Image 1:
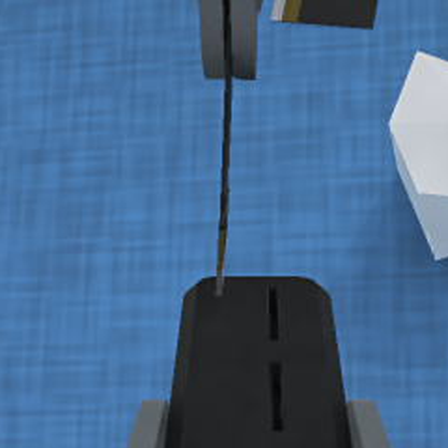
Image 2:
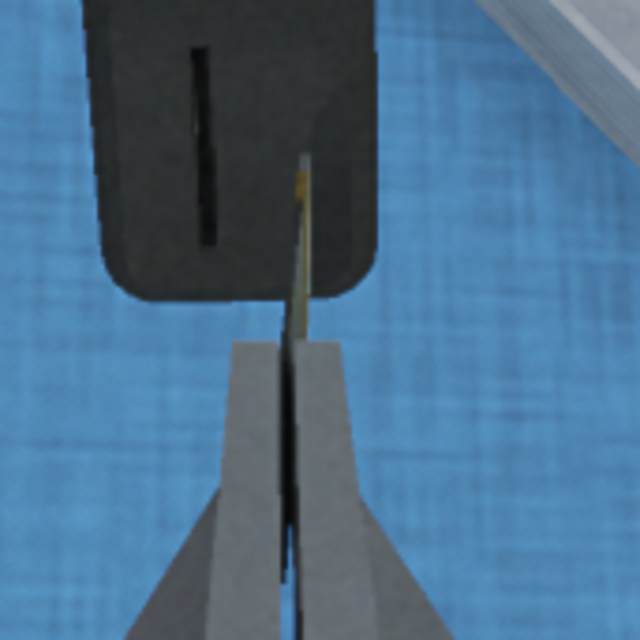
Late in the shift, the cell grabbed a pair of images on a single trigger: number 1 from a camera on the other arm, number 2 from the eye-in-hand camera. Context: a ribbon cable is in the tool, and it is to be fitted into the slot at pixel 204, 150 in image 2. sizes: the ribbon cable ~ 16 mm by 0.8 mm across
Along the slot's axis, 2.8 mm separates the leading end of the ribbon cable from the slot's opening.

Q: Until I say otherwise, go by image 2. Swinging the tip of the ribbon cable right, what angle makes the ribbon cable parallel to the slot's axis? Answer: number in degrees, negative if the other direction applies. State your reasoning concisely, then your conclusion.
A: Tip at x=305, y=249
30 mm back along its center line: x=287, y=419
If it were straight, that would be at x=312, y=420
The difference has a component of 24.5 px left
At about 15.08 px/mm, that's 24.5 / 15.08 = 1.6 mm
Its tail end leans asin(1.6 / 30) = 3° that way, so its tip points right
Final answer: -3
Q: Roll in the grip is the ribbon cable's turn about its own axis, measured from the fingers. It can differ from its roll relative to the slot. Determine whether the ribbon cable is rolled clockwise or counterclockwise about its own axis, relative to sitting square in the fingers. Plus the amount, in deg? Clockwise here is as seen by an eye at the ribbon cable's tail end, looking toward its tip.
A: 0°
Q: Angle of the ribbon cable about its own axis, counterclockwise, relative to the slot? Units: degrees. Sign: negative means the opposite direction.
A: -2
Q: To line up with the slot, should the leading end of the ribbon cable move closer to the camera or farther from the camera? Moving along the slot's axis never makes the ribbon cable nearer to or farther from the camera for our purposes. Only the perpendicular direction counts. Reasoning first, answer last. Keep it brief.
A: Image 2: tip at x=305, y=249, slot at x=204, y=150
Image 1: tip at x=221, y=272, slot at x=273, y=312
Let g be the gap along the axis, d the offset away from image 2's camera, and s the offset to the right in image 2
s ≈ 8.2 mm
In image 2 it looks 7.0 mm out along the axis: 0.33 g + 0.94 d - 0.07 s = 7.0
In image 1 it looks 5.9 mm out along the axis: 0.89 g + 0.46 d + 0.01 s = 5.9
Solving: g = 2.9 mm, d = 7.0 mm
Final answer: closer
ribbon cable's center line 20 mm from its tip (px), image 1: x=226, y=139
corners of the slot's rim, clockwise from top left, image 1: x=268, y=287, x=276, y=287, x=279, y=339, x=270, y=339
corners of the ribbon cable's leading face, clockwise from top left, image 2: x=300, y=153, x=310, y=154, x=309, y=339, x=299, y=339
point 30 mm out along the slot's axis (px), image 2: x=190, y=303
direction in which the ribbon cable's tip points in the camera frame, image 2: [0.03, -0.46, 0.89]
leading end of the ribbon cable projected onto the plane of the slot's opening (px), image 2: x=304, y=235
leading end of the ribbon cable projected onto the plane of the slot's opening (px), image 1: x=221, y=289
